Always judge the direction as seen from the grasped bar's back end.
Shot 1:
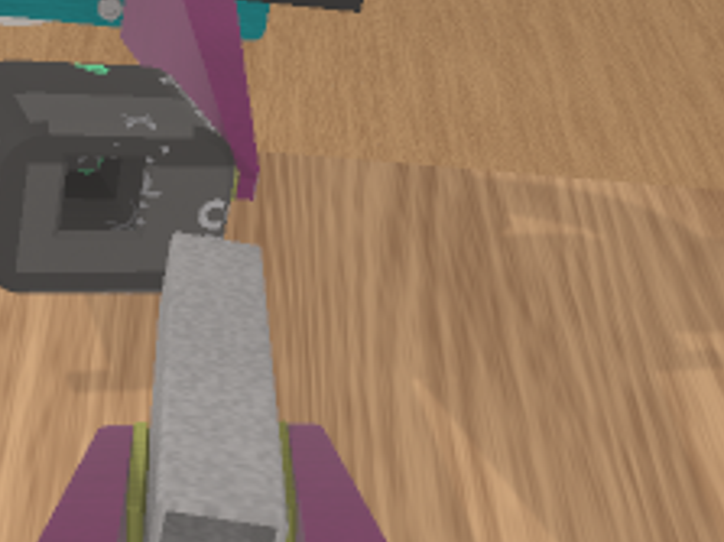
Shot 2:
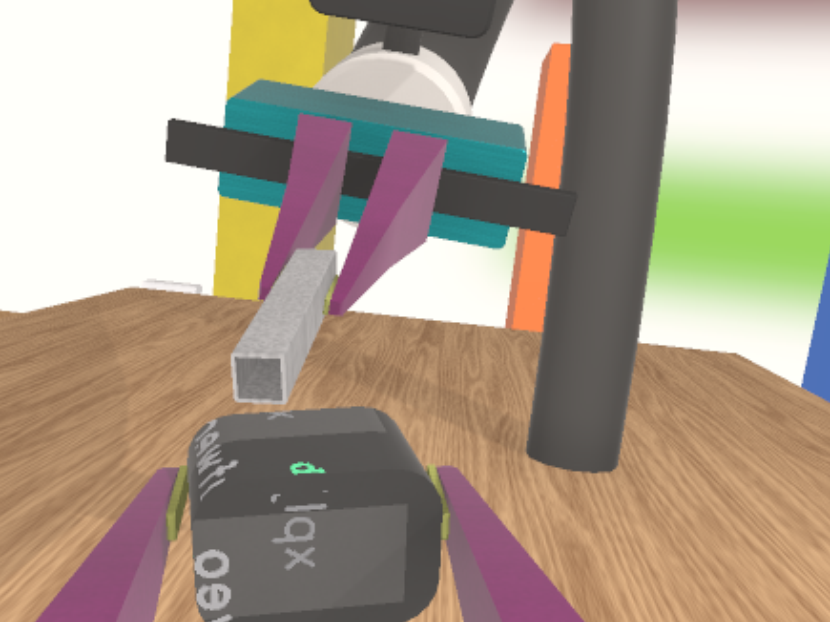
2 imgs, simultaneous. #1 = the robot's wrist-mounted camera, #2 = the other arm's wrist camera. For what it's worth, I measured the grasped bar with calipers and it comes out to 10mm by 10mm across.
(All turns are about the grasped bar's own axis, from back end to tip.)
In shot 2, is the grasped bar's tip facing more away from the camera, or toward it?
toward
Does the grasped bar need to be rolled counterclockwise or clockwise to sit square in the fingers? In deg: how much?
counterclockwise, 10 deg
